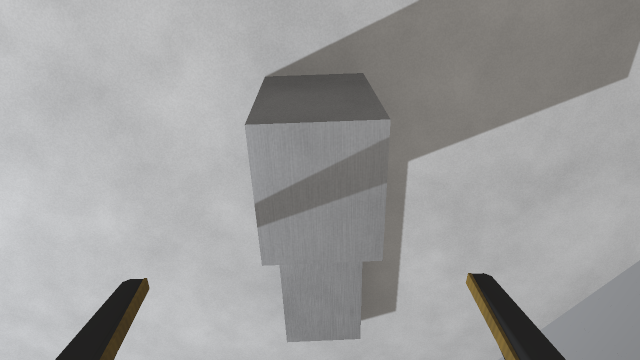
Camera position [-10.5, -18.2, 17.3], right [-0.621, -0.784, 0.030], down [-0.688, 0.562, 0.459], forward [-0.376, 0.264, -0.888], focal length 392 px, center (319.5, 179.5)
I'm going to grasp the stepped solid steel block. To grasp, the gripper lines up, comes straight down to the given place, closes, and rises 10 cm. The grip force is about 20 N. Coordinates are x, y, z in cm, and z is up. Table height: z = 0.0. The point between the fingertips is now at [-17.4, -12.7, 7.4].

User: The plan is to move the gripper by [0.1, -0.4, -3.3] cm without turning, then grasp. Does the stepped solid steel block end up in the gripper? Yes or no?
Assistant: Yes
